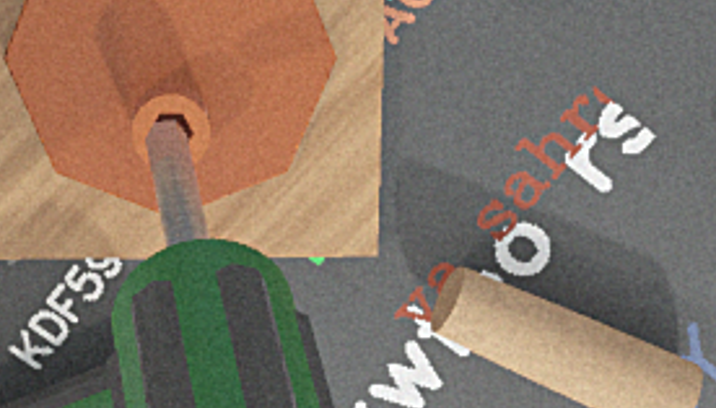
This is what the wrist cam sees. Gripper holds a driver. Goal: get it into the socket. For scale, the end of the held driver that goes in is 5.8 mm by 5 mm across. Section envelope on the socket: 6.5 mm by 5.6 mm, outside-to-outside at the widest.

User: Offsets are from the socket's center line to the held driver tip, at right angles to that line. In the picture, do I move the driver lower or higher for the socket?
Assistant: Move it lower in the picture.

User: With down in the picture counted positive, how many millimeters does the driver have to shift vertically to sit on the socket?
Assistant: 1.5 mm

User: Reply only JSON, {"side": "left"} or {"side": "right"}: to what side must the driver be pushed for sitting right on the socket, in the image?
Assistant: {"side": "right"}

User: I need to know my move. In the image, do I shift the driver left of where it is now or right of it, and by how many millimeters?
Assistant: Right of it, 0.9 mm

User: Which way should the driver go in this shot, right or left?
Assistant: It should go right.

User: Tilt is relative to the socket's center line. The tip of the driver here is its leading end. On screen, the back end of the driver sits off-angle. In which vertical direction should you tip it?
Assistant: Up

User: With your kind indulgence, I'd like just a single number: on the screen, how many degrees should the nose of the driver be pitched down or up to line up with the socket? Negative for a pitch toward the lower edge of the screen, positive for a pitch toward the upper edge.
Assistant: -16°

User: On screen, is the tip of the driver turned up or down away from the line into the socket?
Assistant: up

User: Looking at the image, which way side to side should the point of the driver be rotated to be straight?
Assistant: Right
